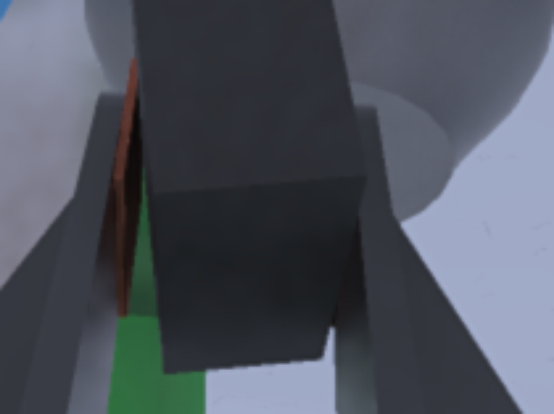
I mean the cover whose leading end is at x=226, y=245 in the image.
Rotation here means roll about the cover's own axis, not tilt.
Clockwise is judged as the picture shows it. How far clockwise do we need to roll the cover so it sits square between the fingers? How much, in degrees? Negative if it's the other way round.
9
